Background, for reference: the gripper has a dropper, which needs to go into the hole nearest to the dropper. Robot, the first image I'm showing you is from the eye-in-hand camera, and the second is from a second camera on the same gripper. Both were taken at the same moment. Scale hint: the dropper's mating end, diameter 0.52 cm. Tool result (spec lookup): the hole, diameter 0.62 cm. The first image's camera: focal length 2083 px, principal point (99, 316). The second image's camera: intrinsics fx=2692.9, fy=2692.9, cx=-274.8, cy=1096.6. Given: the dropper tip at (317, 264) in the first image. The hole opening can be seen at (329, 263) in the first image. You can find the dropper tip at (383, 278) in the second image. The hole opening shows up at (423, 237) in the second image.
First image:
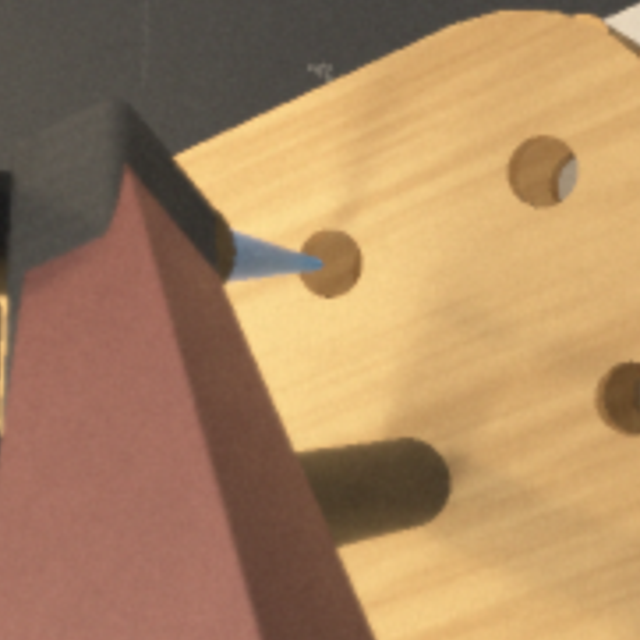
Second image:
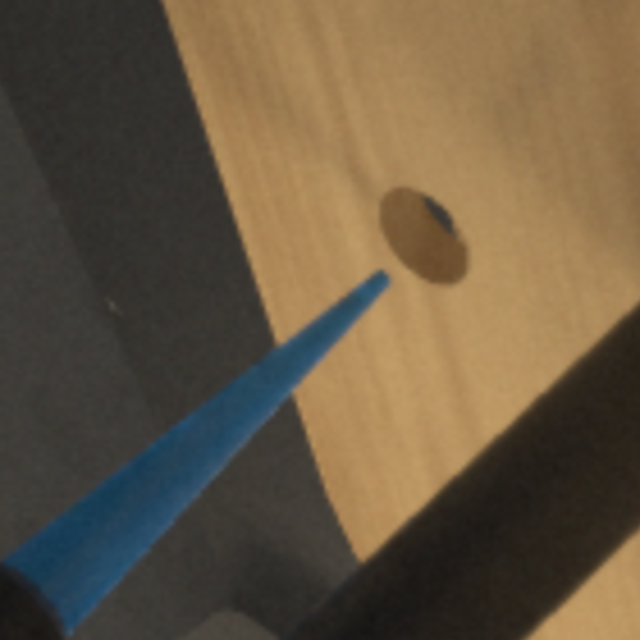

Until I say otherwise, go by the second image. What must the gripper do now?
It's lined up and straight, so push it straight in.
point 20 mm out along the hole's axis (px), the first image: (245, 254)
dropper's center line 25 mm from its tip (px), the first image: (205, 253)
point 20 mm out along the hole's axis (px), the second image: (166, 472)
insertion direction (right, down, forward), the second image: [0.72, -0.67, 0.19]
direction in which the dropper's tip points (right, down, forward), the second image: [0.71, -0.67, 0.19]
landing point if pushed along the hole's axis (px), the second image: (426, 238)
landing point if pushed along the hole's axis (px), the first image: (330, 265)
